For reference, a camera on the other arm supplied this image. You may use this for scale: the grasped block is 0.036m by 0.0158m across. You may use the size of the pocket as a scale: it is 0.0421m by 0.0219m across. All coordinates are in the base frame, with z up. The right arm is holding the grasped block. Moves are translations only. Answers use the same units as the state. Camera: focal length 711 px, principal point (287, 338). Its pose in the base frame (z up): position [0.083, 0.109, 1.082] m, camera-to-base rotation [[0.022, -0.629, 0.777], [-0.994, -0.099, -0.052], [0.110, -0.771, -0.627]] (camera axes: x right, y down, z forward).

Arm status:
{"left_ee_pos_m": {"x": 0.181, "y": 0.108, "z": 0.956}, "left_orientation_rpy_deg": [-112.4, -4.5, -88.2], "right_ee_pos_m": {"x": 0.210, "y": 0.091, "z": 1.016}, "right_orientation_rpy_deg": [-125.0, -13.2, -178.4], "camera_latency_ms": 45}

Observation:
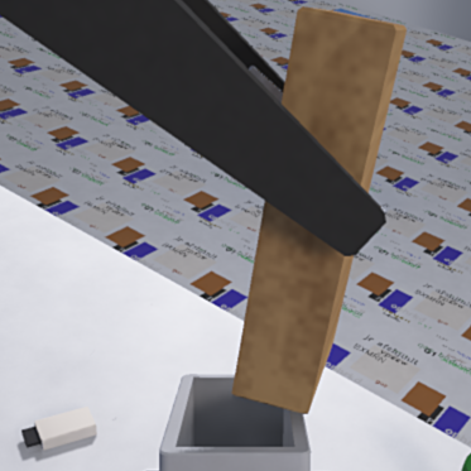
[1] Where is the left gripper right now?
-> {"x": 0.181, "y": 0.108, "z": 0.956}
